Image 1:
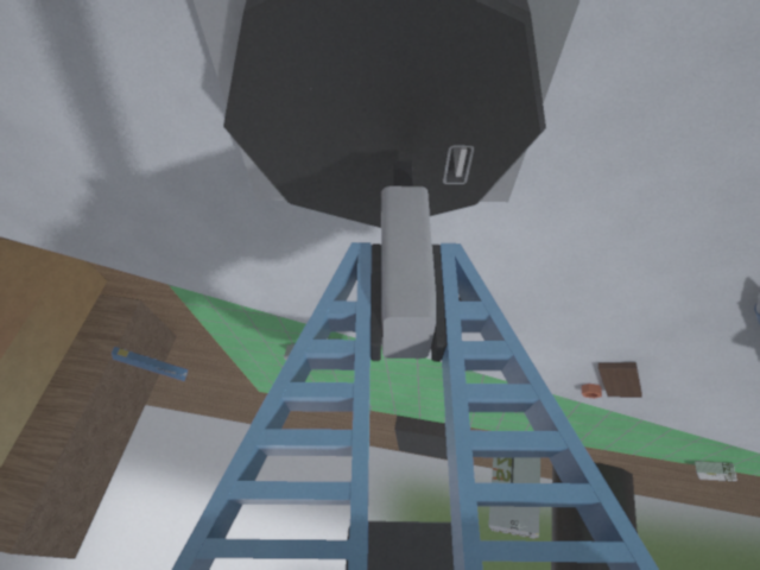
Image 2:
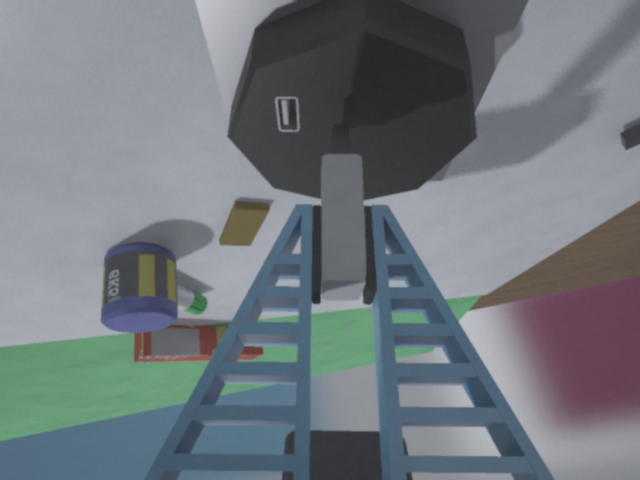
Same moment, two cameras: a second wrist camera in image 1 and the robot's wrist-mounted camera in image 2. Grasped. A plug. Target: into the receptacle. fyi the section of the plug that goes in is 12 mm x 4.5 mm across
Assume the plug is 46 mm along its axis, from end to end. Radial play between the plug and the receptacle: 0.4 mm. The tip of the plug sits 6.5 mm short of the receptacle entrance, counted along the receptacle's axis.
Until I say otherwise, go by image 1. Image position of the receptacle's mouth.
(458, 165)
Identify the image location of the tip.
(401, 178)
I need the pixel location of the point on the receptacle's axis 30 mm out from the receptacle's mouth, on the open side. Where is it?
(468, 259)
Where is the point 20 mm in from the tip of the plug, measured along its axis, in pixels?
(404, 238)
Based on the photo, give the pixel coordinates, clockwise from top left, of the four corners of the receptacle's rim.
(451, 147), (472, 147), (464, 182), (445, 182)
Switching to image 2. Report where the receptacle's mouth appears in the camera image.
(287, 114)
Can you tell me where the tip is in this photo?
(339, 137)
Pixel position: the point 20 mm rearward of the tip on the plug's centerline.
(340, 197)
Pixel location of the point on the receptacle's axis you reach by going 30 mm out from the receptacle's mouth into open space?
(283, 201)
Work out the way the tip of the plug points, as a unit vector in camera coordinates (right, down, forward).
[0.01, -0.92, 0.39]
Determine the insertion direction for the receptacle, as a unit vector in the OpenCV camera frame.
[0.01, -0.89, 0.45]
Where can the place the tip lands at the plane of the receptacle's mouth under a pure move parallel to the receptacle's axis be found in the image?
(339, 119)
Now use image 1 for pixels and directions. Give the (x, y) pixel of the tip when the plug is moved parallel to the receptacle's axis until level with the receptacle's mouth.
(401, 160)
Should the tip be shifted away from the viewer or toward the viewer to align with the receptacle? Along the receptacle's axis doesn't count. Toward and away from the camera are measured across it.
Away
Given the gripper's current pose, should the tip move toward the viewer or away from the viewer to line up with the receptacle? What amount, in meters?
Away, 0.0041 m
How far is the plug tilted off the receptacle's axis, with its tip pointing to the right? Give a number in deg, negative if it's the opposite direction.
-1
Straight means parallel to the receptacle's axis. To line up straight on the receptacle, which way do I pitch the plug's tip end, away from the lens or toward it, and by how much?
Toward the lens, 3°
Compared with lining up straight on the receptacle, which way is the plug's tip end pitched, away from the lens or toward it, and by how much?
Away from the lens, 3°
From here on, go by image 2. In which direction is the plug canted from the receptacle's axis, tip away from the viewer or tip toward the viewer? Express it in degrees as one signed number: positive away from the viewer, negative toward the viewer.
-3
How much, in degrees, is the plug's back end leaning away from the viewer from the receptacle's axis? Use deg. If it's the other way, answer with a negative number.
3
